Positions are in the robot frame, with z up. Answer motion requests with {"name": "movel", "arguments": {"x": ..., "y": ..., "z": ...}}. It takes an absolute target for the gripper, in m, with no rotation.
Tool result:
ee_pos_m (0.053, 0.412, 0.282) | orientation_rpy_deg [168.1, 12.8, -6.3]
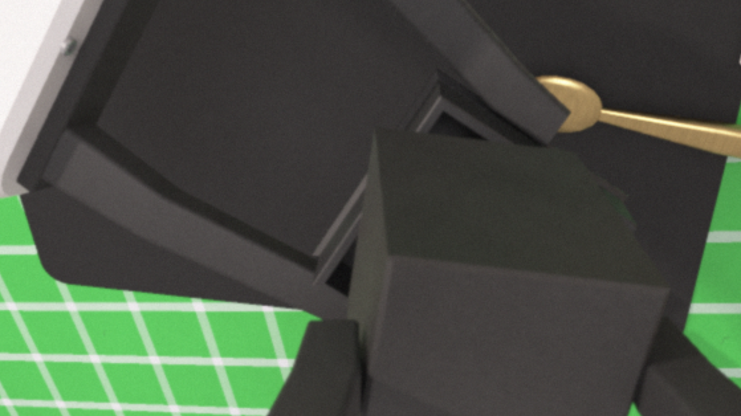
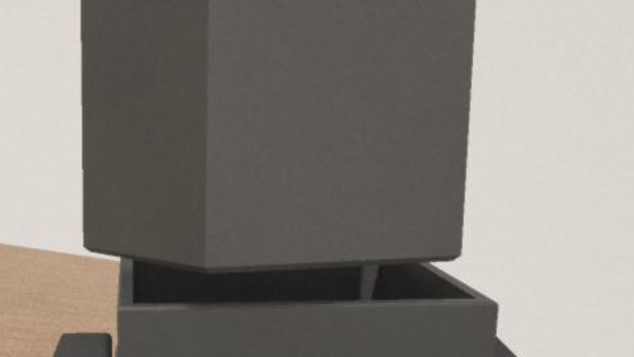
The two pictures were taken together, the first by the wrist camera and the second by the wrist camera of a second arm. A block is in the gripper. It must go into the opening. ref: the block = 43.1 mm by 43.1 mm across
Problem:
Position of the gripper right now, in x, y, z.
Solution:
(0.053, 0.412, 0.282)
